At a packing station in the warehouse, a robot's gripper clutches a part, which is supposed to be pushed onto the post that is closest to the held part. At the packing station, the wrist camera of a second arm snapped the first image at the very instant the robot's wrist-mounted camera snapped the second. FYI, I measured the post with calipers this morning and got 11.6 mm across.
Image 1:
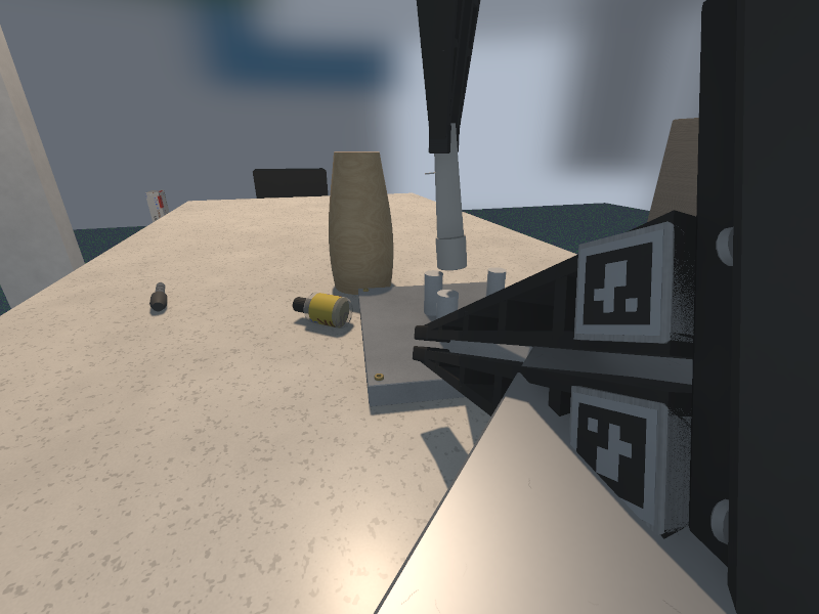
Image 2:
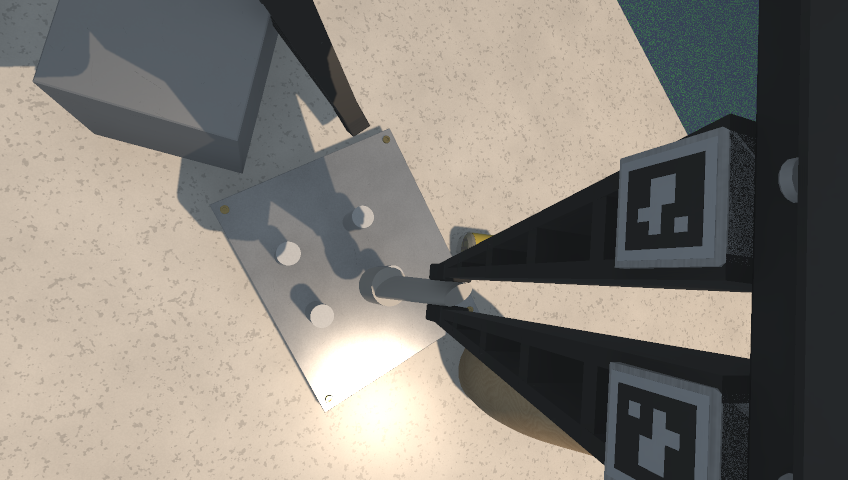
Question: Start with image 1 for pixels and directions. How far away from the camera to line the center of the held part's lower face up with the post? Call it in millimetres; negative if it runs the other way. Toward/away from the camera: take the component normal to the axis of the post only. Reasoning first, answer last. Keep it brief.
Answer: Image 1: leading end at (452, 266), post at (433, 273)
Image 2: leading end at (375, 285), post at (393, 276)
Let g be the gap along the axis, d the offset away from image 1's camera, and s the offset to the right in image 1
s ≈ 11.2 mm
In image 1 it looks 4.3 mm out along the axis: 0.95 g + 0.31 d - 0.01 s = 4.3
In image 2 it looks 4.8 mm across the axis (down is positive): 0.96 d + 0.27 s = 4.8
Solving: g = 4.0 mm, d = 1.8 mm
So: -1.8
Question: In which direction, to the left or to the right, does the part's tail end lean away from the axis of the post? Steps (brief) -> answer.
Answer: Leading end at (452, 266)
50 mm back along its center line: (447, 182)
If it were straight, that would be at (456, 182)
The difference has a component of 8.7 px to the left
At about 1.76 px/mm, that's 8.7 / 1.76 = 4.9 mm
Its tail end leans asin(4.9 / 50) = 6° that way, so its leading end points to the right
So: Left
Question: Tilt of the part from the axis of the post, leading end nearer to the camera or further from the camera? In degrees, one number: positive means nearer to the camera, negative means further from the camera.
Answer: 2
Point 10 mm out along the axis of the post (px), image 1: (434, 257)
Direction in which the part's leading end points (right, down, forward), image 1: [0.09, 0.93, 0.35]
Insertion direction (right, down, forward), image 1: [0.00, 0.92, 0.40]
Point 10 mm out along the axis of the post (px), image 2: (399, 276)
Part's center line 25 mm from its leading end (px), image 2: (395, 287)
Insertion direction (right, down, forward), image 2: [-0.35, 0.05, 0.93]
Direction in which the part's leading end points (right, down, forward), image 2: [-0.45, 0.03, 0.89]
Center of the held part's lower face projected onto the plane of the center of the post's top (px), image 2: (373, 284)
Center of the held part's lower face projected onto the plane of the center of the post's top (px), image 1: (451, 272)
